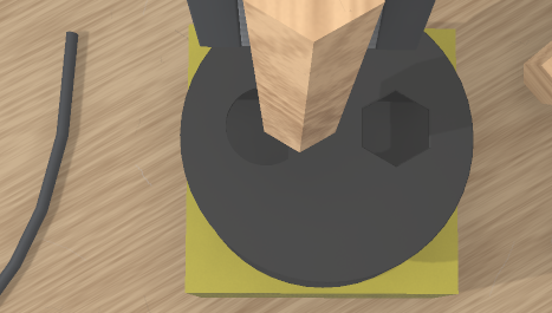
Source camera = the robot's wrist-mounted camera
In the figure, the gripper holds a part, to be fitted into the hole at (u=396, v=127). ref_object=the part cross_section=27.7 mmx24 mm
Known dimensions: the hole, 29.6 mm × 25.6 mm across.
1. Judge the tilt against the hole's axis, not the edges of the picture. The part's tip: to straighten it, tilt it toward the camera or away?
Toward, by 5°.
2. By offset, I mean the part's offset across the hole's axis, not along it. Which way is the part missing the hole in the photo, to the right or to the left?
It's missing it to the left.
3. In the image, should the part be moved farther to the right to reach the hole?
Yes
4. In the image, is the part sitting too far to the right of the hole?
No
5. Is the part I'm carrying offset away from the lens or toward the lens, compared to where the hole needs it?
It's offset toward the lens.
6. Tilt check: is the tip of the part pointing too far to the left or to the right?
left
